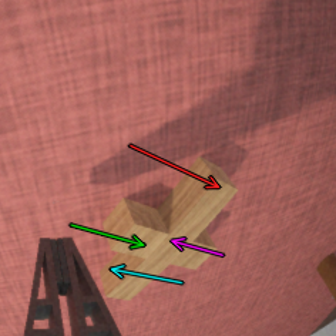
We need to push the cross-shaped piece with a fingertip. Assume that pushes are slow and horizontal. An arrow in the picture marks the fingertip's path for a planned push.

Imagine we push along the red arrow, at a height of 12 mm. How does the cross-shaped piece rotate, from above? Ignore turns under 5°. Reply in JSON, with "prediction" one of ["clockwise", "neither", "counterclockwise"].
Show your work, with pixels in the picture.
The push goes from (130, 145) to (218, 187).
In the picture, it goes mostly right.
The center of mass is at (163, 237). Projected to the push's height, it's at (165, 241).
The push's line passes above the center of mass.
Pushing right, above the center of mass, turns it clockwise.
Answer: {"prediction": "clockwise"}
